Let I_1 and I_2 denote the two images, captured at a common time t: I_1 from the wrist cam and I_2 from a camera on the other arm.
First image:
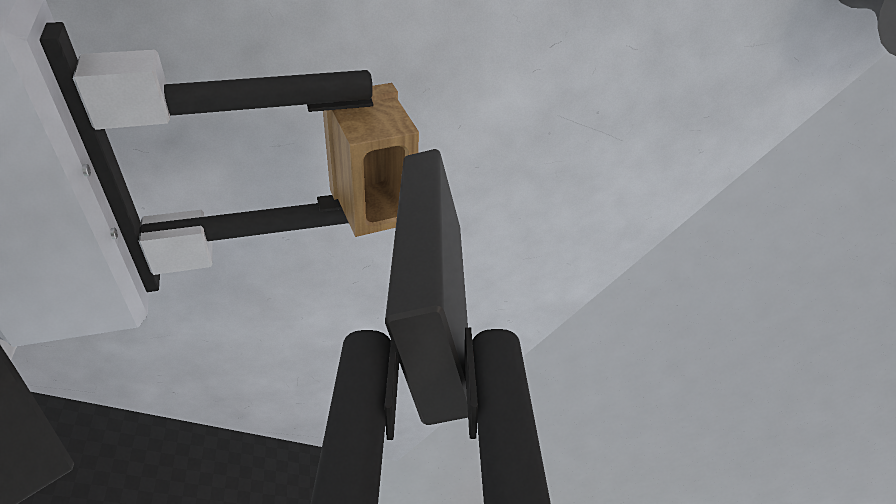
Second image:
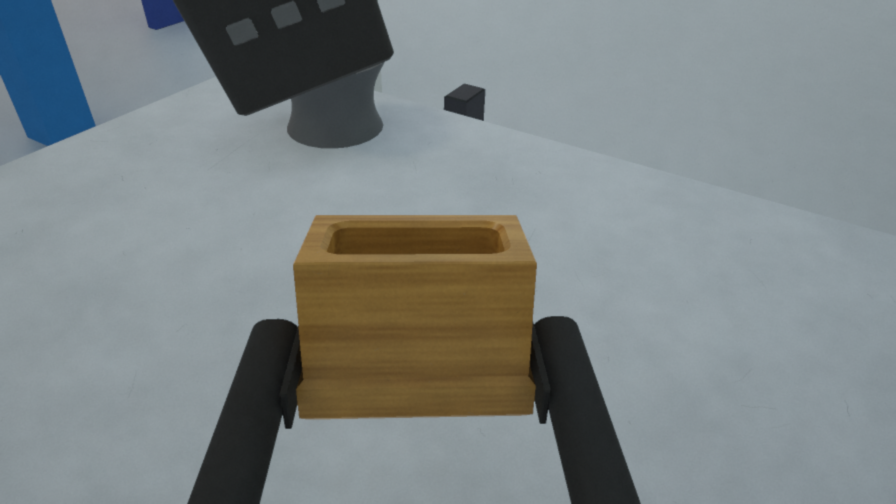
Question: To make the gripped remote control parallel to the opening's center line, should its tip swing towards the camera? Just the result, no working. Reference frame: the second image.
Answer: yes

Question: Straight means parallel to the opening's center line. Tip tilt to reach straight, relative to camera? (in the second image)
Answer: 21° toward the camera.

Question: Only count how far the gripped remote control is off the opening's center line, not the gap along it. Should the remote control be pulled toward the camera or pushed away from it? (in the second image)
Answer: pulled

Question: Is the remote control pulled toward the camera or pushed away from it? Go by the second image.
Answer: pushed

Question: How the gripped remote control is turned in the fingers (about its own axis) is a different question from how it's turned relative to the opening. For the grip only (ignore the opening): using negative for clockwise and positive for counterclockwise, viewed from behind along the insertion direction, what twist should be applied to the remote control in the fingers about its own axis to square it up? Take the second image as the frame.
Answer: -14°

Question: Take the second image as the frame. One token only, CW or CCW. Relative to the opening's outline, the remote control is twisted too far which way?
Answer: CCW

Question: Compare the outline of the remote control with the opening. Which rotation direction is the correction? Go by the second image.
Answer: Clockwise

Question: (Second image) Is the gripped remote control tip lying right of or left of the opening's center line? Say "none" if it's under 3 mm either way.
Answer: left

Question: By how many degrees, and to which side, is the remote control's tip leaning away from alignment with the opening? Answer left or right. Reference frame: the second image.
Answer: 17 degrees, right

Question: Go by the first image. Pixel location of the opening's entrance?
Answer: [385, 187]

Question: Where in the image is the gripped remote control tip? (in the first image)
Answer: [432, 194]

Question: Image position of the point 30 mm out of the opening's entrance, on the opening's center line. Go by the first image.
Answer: [409, 231]

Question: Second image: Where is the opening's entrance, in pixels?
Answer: [416, 236]

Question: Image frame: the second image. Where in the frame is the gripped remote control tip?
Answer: [313, 75]

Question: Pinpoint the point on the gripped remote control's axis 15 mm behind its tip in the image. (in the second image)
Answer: [285, 11]

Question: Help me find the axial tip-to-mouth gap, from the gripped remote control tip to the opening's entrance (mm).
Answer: 35.4 mm

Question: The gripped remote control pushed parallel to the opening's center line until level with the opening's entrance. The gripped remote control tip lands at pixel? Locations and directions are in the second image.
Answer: [324, 225]

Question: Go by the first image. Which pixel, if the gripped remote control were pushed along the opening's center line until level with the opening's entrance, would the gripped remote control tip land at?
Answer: [401, 142]

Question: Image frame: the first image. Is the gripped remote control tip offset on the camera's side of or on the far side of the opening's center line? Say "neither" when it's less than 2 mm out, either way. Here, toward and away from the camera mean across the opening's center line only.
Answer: camera's side

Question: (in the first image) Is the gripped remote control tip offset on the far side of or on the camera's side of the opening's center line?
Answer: camera's side
